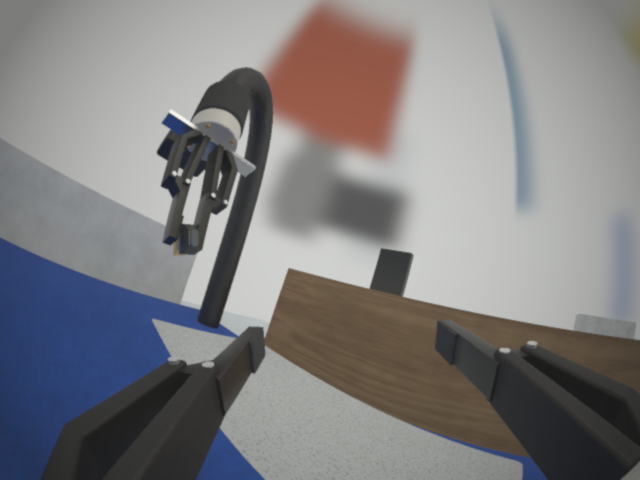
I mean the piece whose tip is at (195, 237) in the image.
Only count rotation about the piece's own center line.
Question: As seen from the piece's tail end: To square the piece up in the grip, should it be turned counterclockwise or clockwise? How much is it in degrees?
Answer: 18° counterclockwise
